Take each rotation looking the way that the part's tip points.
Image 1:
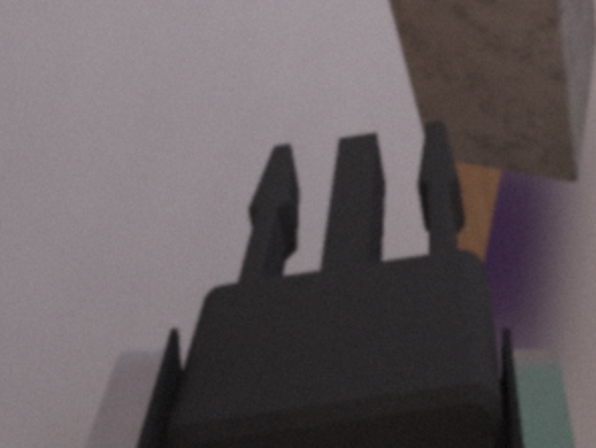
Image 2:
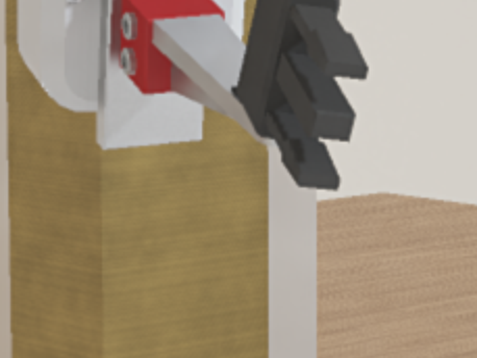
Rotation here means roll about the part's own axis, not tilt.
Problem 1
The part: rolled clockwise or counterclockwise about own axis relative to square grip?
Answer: counterclockwise
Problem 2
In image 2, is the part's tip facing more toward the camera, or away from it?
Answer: toward
